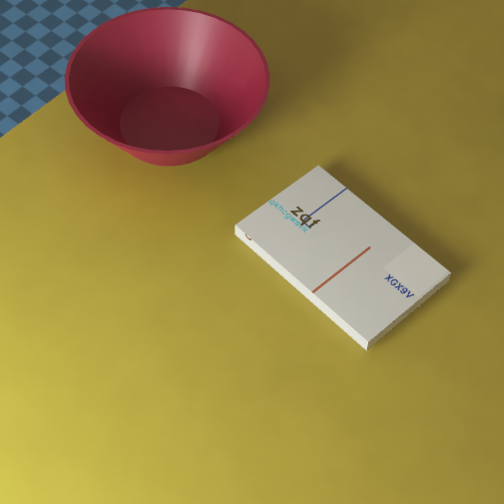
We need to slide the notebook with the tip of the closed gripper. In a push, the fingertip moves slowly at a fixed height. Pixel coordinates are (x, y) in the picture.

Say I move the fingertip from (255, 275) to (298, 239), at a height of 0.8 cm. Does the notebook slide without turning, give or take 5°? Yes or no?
No
